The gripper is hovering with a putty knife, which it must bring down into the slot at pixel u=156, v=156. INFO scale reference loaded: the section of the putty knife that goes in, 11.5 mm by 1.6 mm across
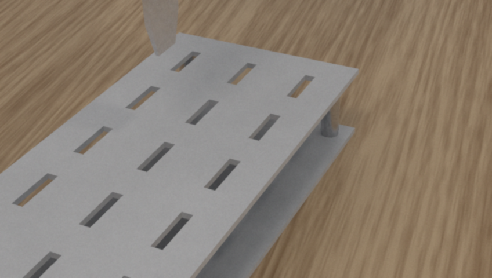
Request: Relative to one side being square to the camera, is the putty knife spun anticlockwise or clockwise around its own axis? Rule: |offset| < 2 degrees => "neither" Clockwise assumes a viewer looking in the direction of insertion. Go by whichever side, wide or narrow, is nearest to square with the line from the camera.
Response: Clockwise
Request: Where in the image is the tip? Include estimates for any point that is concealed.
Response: [165, 49]
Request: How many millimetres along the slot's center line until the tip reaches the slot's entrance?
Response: 23 mm
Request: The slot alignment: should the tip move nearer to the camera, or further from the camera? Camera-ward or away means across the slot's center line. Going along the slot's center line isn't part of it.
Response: Nearer
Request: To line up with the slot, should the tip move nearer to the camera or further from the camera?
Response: Nearer
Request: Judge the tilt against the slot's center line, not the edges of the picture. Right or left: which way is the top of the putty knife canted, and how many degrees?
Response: Left, 2 degrees
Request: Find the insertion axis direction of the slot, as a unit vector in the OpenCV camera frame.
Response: [0.01, 0.85, 0.53]
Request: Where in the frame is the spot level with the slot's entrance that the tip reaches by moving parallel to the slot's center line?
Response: [170, 135]
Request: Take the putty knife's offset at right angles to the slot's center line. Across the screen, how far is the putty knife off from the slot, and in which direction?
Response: 4 mm to the right
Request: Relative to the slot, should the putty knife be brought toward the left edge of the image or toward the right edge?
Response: It should be brought toward the left edge.
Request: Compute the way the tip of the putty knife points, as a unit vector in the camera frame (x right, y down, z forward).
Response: [0.05, 0.84, 0.53]
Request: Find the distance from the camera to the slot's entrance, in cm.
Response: 20.9 cm
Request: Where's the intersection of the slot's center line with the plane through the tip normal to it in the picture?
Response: [149, 68]
